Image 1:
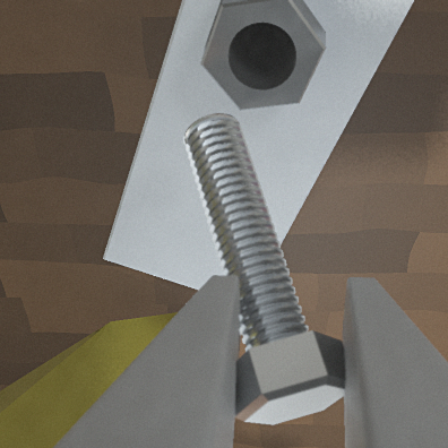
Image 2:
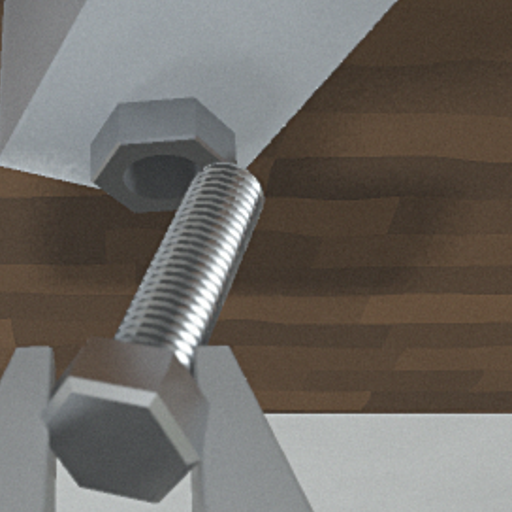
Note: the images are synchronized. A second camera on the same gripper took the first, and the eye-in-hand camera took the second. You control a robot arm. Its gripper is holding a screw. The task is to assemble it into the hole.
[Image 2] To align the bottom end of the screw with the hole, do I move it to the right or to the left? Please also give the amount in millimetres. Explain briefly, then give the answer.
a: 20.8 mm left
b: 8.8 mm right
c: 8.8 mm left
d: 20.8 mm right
Tip at [228, 193], hole at [163, 177]
Gap along the axis ≈ 8.4 mm
Pushed straight in, it lands at [225, 140]
Its miss has a component of 63.6 px to the right
Scale that way ≈ 7.24 px/mm
Offset = 63.6 / 7.24 = 8.8 mm
=> c
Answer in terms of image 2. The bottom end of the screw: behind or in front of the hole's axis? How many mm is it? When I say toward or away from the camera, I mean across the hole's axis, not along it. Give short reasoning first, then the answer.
Image 2: tip at [228, 193], hole at [163, 177]
Image 1: tip at [211, 132], hole at [262, 57]
Let g be the gap along the axis, d the offset away from image 2's camera, and s the offset to the right in image 2
s ≈ 8.8 mm
In image 2 it looks 2.3 mm out along the axis: 0.83 g + 0.56 d - 0.02 s = 2.3
In image 1 it looks 12.3 mm out along the axis: 0.41 g - 0.9 d + 0.17 s = 12.3
Solving: g = 8.5 mm, d = -8.1 mm
=> in front, 8.1 mm
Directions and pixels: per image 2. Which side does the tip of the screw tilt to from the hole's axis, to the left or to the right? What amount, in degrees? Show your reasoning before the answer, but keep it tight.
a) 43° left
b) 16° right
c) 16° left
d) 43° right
Tip at [228, 193]
30 mm back along its center line: [164, 333]
If it were straight, that would be at [239, 404]
The difference has a component of 72.1 px to the left
At about 8.6 px/mm, that's 72.1 / 8.6 = 8.4 mm
Its rear end leans asin(8.4 / 30) = 16° that way, so its tip points to the right
=> b
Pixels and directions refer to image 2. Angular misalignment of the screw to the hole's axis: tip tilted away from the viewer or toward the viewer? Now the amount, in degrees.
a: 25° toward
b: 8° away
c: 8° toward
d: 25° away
d
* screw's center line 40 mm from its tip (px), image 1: [279, 349]
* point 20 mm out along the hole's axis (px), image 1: [256, 117]
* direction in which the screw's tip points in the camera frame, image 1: [-0.26, -0.90, 0.35]
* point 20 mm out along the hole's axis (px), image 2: [166, 302]
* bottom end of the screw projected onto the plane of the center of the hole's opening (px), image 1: [216, 107]
